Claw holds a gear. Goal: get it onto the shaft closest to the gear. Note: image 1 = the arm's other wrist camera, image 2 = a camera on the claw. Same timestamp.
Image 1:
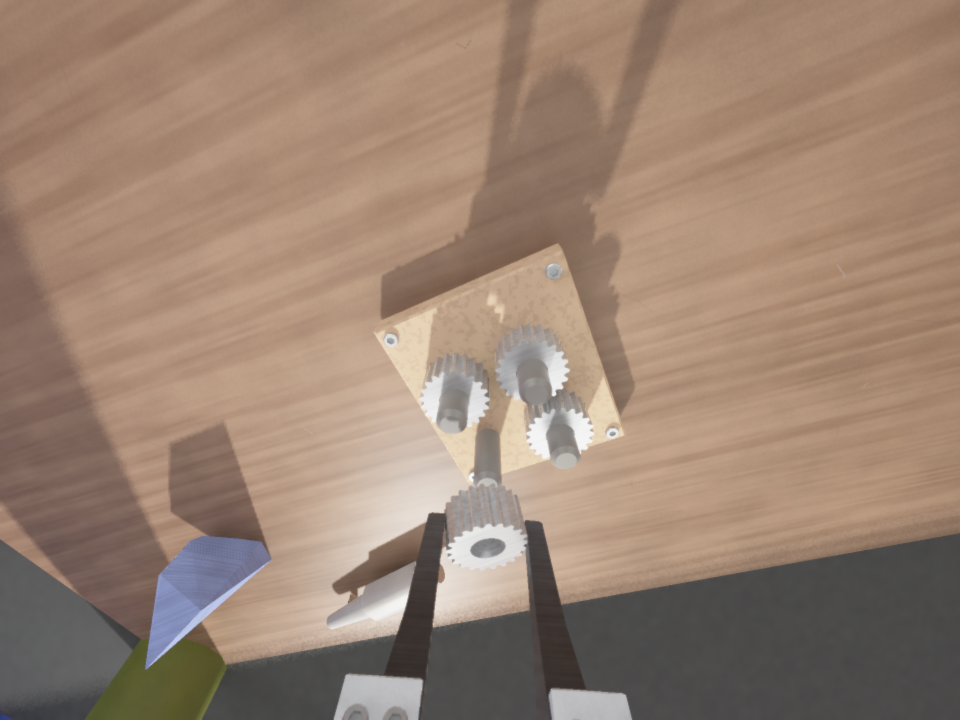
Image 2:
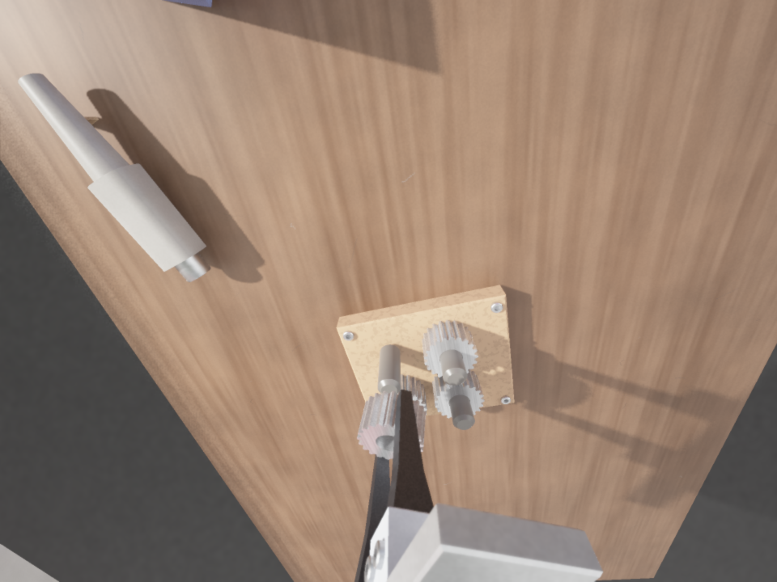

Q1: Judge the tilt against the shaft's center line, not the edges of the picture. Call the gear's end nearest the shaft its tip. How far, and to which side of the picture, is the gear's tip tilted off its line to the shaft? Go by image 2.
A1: 8° to the right
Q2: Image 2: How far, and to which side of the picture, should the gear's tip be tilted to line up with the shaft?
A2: 8° to the left
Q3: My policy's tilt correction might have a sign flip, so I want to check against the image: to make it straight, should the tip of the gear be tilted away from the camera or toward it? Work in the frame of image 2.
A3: The tip should be tilted away from the camera.
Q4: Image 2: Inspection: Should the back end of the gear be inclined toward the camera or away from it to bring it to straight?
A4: The back end should be inclined 7° toward the camera.
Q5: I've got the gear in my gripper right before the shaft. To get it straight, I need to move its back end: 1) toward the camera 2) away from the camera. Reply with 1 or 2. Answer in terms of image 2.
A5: 1
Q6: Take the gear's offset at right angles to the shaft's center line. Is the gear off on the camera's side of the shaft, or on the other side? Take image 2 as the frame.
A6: the camera's side
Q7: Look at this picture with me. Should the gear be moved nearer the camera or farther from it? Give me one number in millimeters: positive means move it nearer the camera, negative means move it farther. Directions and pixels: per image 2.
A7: -1.5 mm
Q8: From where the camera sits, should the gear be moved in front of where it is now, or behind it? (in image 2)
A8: behind
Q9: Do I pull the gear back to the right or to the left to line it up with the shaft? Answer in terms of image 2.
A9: left
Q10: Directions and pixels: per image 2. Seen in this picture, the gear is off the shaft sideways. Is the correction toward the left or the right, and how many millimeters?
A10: Toward the left, 2.9 mm
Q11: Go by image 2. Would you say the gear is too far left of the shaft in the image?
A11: No
